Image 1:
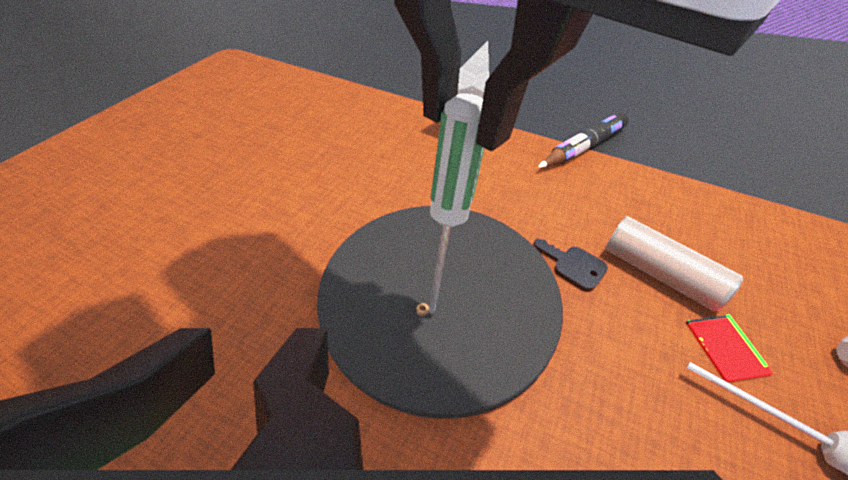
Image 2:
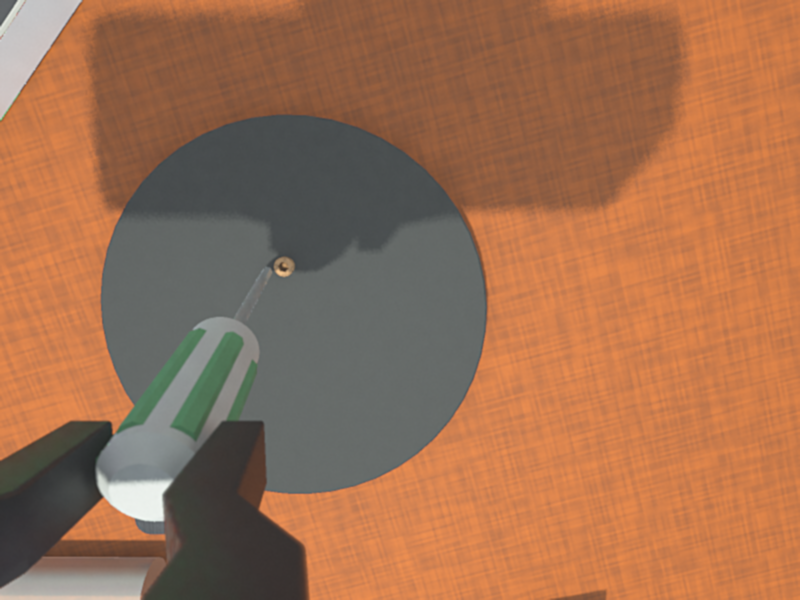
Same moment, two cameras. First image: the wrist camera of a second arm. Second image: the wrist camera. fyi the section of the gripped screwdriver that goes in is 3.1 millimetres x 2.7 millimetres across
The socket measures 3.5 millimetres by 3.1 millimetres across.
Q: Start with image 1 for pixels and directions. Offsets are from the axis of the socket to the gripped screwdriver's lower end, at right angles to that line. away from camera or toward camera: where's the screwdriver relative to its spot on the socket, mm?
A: toward camera, 2.1 mm
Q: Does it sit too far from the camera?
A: No.
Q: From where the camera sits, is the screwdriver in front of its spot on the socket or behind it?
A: in front
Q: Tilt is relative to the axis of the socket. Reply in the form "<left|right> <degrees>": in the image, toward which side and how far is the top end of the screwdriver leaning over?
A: right 4
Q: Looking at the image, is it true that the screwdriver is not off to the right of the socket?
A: No
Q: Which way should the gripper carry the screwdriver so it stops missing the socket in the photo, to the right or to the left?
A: It should carry it to the left.
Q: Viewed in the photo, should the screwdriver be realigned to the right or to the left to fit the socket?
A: Left
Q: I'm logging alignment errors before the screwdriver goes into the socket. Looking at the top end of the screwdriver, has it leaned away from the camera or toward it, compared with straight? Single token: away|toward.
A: away
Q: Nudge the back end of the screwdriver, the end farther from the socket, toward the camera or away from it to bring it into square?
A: Toward the camera
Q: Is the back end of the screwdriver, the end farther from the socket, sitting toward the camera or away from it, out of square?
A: Away from it
